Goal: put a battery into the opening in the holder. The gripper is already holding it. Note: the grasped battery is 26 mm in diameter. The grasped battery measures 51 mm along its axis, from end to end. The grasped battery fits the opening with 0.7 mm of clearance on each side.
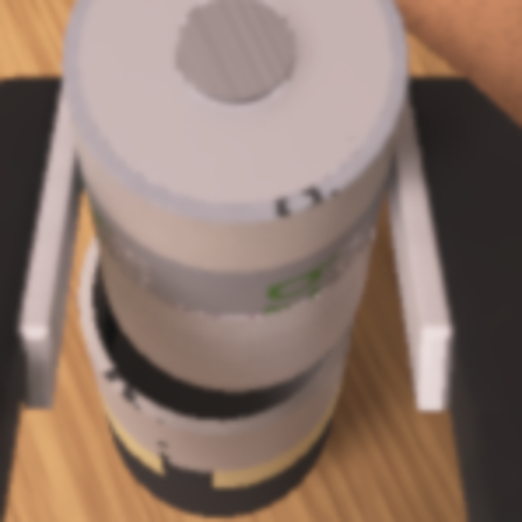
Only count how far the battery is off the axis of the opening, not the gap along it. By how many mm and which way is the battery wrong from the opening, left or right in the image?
1.8 mm right
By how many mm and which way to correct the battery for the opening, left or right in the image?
1.8 mm left
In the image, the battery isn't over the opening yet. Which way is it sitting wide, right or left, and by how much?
Right, 1.8 mm
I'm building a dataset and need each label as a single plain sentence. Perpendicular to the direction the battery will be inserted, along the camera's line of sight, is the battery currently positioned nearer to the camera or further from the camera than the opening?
It is positioned nearer to the camera.
